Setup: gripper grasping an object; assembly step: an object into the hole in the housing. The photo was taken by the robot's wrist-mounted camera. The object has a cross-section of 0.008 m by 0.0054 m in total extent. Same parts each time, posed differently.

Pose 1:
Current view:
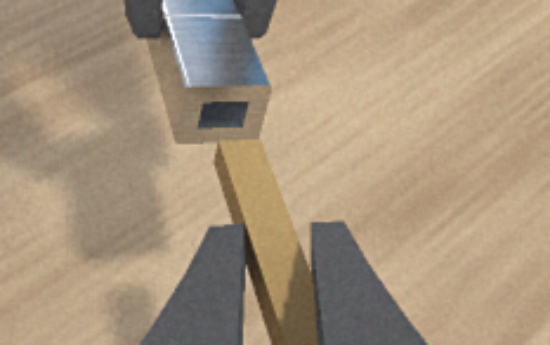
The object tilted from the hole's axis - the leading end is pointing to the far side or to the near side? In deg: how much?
0 degrees
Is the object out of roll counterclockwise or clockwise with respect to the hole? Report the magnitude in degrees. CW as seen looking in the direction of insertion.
0 degrees
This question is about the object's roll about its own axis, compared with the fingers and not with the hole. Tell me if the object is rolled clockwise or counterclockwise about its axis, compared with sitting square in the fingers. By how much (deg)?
Clockwise, 14 degrees
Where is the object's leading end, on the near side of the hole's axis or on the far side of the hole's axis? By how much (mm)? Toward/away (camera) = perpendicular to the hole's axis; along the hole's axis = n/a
Far side, 0.4 mm
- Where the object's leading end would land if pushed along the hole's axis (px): (224, 116)

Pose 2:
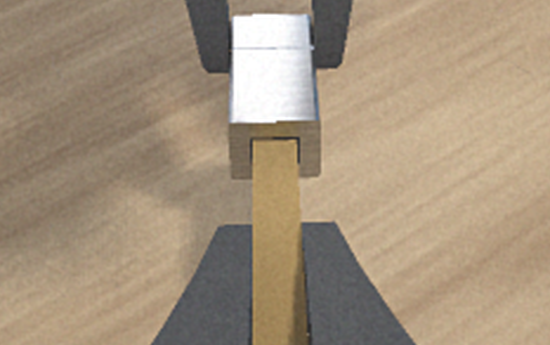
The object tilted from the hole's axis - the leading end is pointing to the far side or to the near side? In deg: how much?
0 degrees
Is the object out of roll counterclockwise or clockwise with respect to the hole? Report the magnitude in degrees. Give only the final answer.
0 degrees
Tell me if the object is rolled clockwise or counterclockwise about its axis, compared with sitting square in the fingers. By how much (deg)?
0 degrees
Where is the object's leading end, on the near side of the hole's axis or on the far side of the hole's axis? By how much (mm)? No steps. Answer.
0.0 mm
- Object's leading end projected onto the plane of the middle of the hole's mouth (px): (275, 150)

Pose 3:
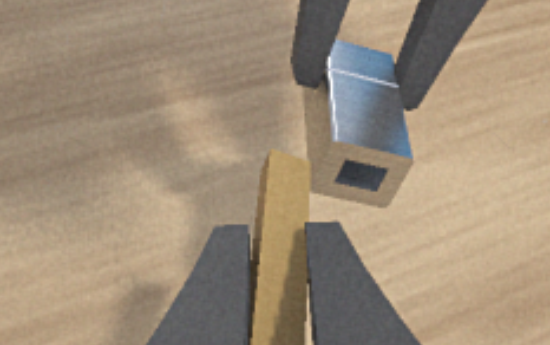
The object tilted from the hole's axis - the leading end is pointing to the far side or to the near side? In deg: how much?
Far side, 9 degrees
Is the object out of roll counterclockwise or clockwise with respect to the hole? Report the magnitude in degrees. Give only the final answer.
Clockwise, 2 degrees
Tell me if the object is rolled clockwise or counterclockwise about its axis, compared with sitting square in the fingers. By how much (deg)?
Clockwise, 21 degrees
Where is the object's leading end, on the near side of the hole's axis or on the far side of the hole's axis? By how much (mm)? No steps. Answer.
Near side, 7.5 mm
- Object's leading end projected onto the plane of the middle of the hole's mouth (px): (285, 153)

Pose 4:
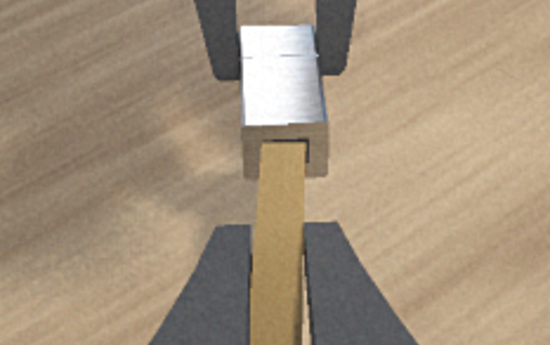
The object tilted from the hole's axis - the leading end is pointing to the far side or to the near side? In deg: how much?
Far side, 1 degree
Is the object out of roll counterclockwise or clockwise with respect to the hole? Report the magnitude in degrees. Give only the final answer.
0 degrees
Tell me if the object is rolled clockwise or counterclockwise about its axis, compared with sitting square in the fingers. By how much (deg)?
0 degrees
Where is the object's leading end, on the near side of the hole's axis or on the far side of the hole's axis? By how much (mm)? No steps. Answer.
Near side, 5.9 mm
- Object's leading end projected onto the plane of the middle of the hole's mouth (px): (281, 129)

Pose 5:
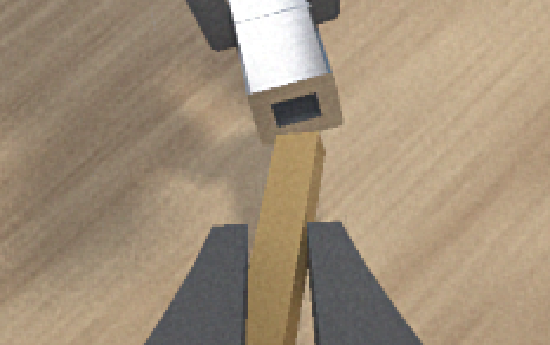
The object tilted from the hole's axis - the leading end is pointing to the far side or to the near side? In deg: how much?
0 degrees
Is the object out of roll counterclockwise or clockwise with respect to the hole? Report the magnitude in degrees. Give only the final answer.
Counterclockwise, 4 degrees
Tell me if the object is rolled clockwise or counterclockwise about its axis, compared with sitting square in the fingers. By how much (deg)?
Counterclockwise, 15 degrees
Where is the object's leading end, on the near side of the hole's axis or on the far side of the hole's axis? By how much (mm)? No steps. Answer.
Near side, 2.2 mm
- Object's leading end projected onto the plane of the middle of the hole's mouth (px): (290, 103)

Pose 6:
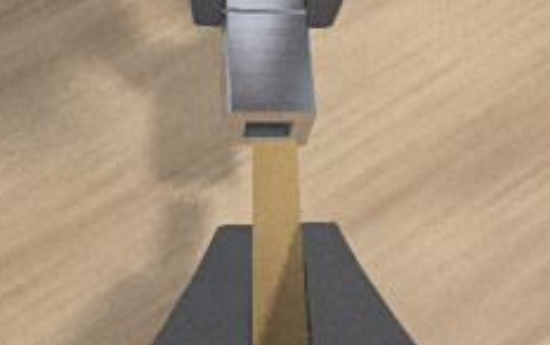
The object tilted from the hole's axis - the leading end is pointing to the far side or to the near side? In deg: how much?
Far side, 22 degrees
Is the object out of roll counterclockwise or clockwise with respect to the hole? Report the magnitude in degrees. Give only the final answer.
Counterclockwise, 8 degrees
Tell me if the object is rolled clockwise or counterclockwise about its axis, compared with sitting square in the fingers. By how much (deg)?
0 degrees
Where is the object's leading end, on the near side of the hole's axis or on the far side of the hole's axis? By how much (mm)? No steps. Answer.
Near side, 4.8 mm
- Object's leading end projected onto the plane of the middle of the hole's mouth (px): (272, 117)

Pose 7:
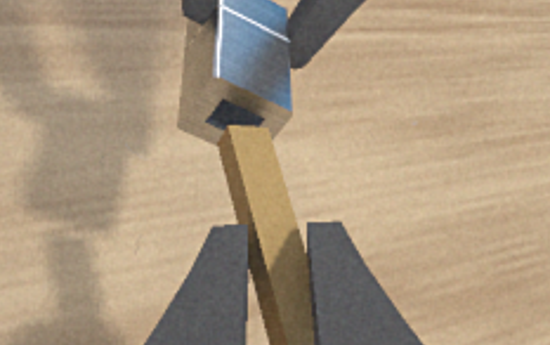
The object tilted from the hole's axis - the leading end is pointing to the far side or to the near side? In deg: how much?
Near side, 13 degrees
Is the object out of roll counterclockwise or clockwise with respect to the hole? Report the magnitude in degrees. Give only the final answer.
Counterclockwise, 10 degrees
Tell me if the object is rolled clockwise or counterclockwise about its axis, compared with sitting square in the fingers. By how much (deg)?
Clockwise, 25 degrees
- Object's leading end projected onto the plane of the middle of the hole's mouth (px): (242, 120)

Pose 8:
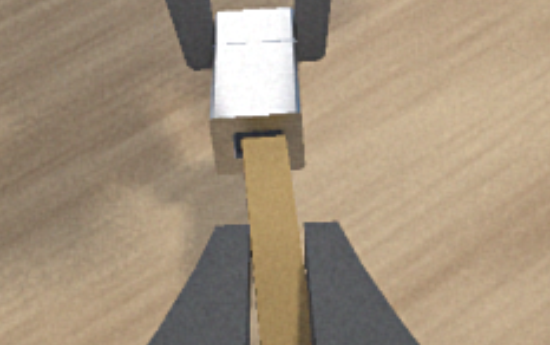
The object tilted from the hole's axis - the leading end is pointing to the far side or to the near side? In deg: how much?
Near side, 2 degrees
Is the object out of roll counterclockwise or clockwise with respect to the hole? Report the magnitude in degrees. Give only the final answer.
Clockwise, 3 degrees
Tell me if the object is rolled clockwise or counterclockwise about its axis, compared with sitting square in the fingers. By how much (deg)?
0 degrees
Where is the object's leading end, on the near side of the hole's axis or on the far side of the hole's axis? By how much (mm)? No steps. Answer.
Near side, 0.8 mm
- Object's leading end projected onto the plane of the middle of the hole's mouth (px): (264, 141)
